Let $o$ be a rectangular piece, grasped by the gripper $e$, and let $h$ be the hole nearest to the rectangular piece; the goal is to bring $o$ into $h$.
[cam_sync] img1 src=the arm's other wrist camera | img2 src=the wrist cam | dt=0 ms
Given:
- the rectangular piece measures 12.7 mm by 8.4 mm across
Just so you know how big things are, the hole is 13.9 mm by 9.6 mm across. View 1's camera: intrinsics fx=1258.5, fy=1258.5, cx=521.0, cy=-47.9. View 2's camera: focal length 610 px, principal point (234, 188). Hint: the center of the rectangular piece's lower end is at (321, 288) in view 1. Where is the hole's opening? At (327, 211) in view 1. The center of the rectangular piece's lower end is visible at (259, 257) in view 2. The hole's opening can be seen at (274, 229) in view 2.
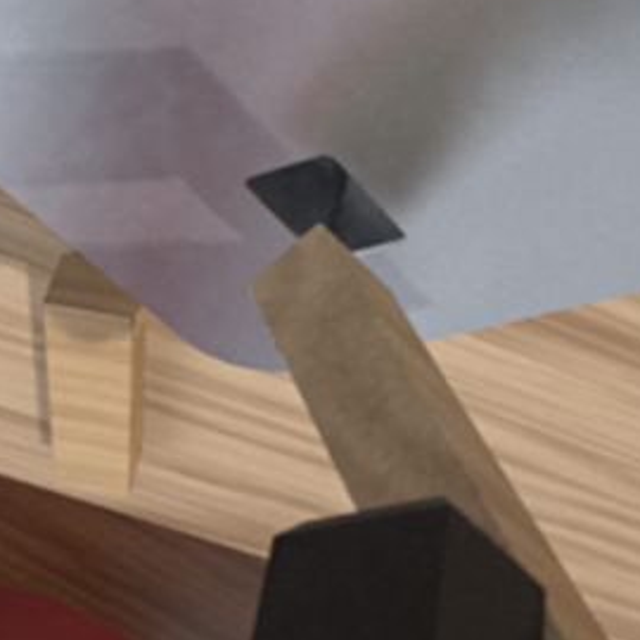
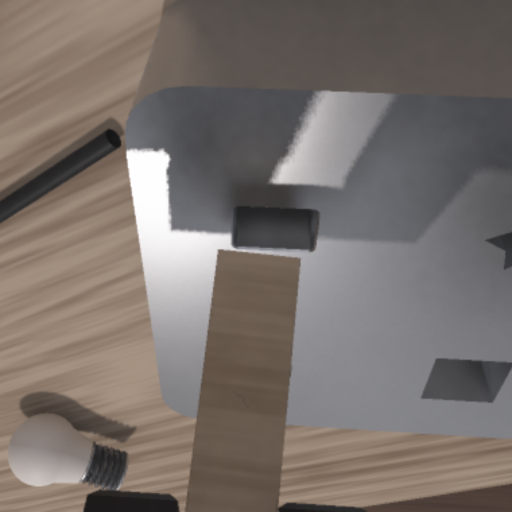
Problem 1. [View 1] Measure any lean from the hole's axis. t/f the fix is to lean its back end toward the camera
false
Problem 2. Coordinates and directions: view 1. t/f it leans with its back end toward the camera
true
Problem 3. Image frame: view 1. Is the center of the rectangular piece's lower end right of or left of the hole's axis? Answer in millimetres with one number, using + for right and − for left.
1.0
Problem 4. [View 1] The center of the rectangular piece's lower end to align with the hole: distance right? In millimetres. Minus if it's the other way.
-1.0
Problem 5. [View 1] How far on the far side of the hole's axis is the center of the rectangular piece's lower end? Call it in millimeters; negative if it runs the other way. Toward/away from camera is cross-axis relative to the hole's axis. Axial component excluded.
2.1
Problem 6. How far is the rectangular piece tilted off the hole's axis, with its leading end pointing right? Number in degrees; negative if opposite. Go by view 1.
-28
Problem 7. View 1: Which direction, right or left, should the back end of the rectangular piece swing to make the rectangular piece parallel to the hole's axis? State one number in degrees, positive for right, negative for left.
-28
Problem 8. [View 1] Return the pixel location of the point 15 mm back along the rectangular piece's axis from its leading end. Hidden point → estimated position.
(383, 400)
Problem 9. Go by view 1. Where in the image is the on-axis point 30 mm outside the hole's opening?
(257, 526)
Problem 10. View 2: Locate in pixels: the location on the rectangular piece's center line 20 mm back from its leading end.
(245, 389)
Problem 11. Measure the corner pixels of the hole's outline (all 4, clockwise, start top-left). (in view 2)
(233, 206), (318, 211), (313, 251), (232, 247)
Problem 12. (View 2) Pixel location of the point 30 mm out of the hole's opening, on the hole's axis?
(270, 392)
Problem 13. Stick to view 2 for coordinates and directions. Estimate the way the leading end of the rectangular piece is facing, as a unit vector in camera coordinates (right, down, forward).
[0.12, -0.96, 0.25]
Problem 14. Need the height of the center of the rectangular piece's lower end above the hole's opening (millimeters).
6.9
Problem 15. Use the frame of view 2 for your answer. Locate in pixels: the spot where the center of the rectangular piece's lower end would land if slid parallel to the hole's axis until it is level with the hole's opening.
(260, 226)
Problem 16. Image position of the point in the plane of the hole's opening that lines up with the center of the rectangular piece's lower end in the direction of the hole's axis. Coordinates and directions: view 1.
(334, 226)
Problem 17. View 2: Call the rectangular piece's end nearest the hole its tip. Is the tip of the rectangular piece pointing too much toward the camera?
Yes
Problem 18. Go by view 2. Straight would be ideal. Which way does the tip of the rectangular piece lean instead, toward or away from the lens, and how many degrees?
Toward the lens, 34°
